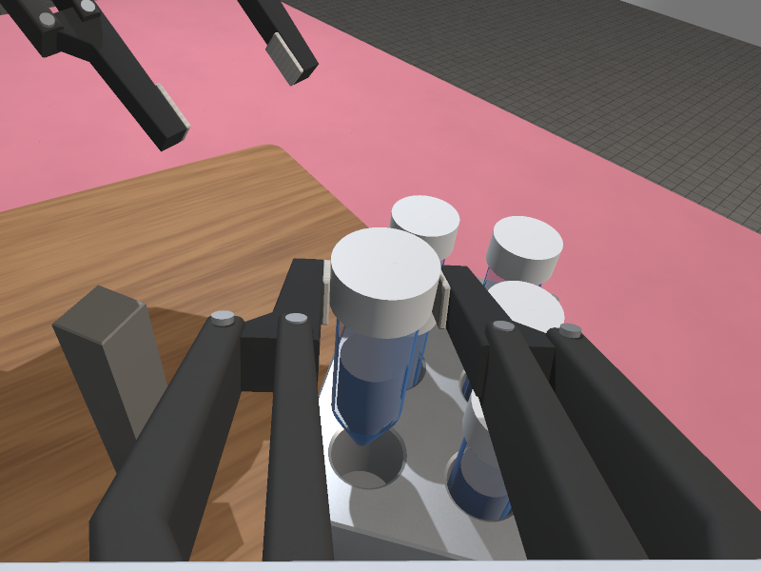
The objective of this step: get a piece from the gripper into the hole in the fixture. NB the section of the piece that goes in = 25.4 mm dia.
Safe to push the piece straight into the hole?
Not yet. Shift the piece 2.9 mm right and 2.2 mm toward the camera. Then guide it straight in.
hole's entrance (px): x=367, y=452
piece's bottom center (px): x=362, y=438
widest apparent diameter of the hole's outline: 73 px
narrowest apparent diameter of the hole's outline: 65 px
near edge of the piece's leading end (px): x=361, y=445
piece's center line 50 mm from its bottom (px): x=373, y=354
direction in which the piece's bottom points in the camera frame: [-0.10, 0.73, 0.68]

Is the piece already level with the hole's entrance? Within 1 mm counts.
no
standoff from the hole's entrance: 5.4 mm
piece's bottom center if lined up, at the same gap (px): x=368, y=444
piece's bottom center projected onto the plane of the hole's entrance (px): x=361, y=446
